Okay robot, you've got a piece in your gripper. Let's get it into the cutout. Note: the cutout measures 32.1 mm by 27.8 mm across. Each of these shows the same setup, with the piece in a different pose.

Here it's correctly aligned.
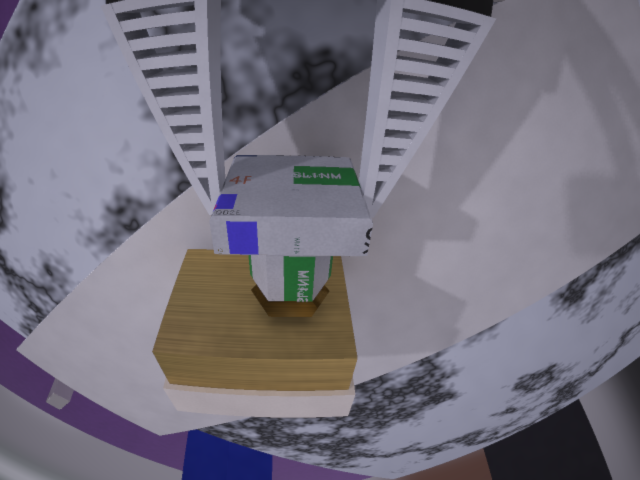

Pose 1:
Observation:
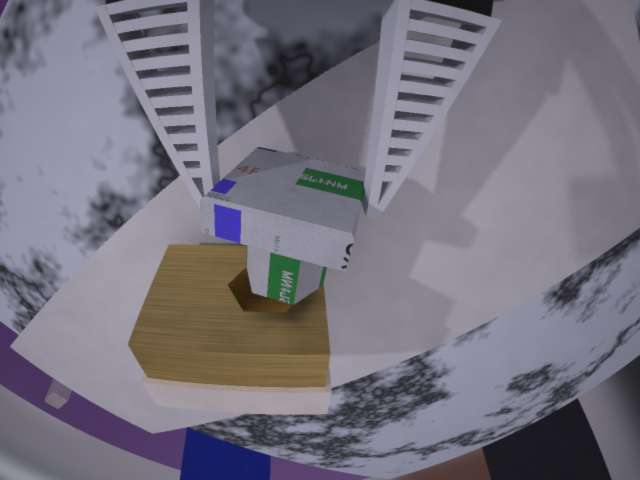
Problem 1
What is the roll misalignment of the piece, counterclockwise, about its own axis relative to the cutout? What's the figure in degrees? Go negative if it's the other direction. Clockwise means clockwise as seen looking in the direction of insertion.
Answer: -16
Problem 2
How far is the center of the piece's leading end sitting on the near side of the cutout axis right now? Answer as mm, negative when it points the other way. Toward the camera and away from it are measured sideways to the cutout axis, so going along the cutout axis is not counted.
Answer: +1
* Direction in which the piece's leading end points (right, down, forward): [-0.15, 0.79, 0.59]

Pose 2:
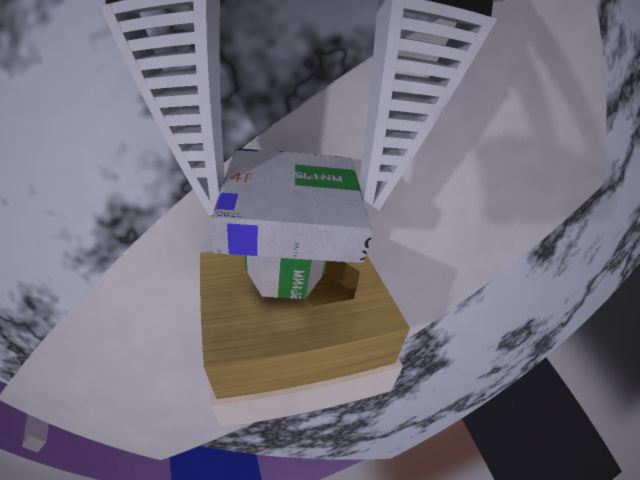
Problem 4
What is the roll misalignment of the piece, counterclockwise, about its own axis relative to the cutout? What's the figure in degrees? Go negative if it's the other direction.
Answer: -13
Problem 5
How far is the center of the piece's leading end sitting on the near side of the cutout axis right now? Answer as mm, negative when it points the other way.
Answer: +1
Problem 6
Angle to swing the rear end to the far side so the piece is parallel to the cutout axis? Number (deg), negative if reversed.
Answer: +4
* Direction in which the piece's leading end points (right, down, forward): [-0.13, 0.76, 0.64]

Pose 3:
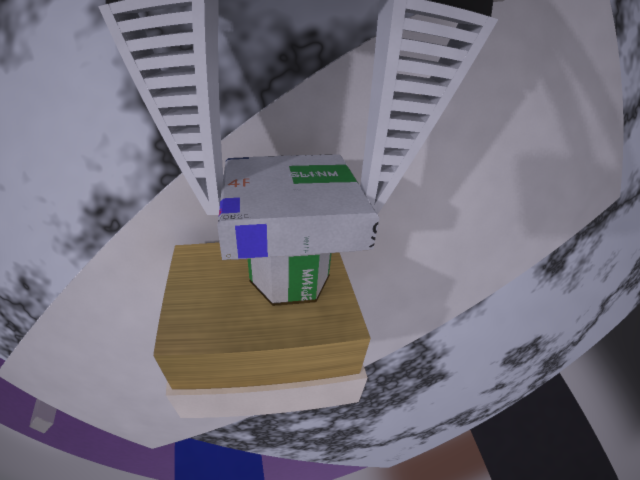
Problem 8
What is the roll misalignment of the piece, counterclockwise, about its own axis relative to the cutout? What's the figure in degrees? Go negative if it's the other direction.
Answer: 0
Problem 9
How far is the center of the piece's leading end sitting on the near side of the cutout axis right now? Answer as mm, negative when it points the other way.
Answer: 0
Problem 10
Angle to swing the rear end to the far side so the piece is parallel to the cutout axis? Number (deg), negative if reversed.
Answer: 0
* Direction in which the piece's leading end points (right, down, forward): [-0.06, 0.80, 0.59]

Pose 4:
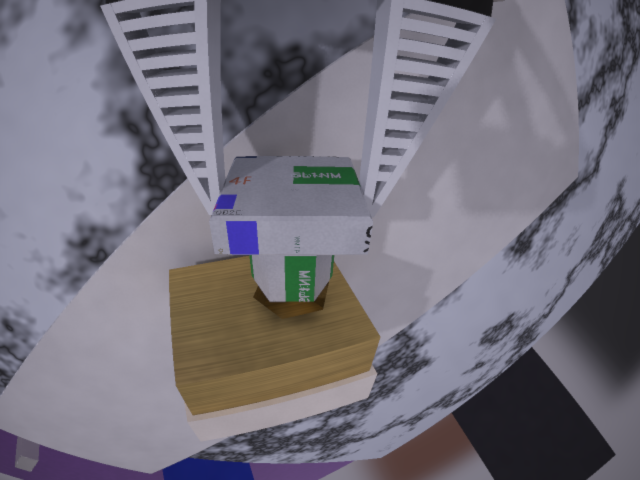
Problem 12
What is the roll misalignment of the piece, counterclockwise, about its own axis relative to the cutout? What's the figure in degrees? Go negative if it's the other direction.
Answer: -17
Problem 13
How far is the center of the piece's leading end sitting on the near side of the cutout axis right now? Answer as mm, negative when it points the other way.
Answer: 0
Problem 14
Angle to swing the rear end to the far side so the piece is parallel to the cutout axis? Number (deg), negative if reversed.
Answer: 0
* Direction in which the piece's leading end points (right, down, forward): [-0.04, 0.81, 0.59]

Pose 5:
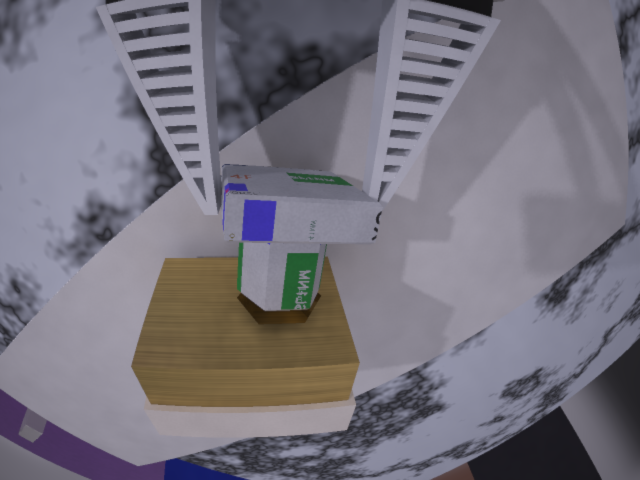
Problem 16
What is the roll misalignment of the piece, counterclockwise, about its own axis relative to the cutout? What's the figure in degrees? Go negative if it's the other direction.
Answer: +7
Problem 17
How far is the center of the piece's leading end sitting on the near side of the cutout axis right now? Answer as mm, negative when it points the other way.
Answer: 0
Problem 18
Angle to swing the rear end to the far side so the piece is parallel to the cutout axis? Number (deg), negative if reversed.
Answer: -10
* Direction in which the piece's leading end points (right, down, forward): [-0.14, 0.92, 0.36]

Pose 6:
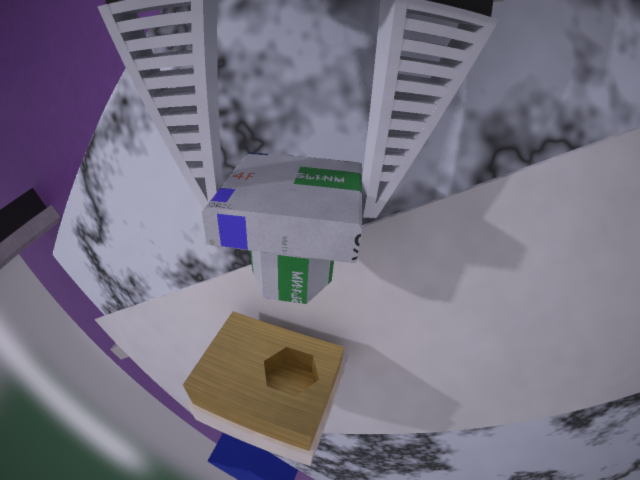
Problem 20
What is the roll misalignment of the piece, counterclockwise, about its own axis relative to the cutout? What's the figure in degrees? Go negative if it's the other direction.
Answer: +12
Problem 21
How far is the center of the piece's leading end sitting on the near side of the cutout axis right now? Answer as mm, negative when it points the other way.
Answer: 0
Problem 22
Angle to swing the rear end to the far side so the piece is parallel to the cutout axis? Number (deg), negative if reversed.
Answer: -1
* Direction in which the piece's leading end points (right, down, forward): [-0.06, 0.81, 0.58]

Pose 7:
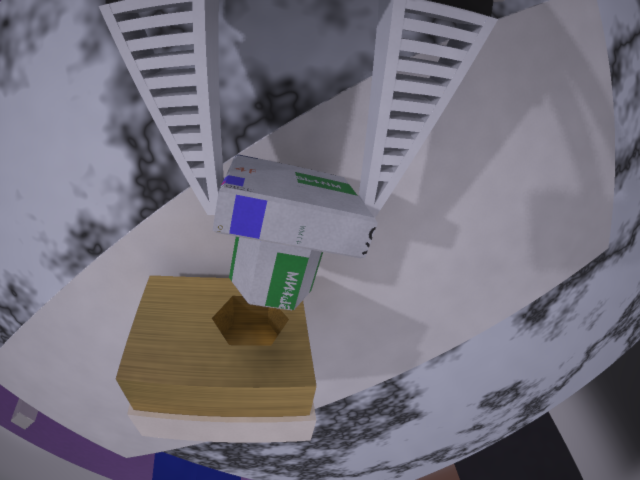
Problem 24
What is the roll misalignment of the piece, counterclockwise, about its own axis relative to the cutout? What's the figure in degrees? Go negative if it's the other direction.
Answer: -2
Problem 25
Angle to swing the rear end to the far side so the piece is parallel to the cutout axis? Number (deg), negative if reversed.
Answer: -8
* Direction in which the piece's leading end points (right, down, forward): [-0.25, 0.88, 0.40]
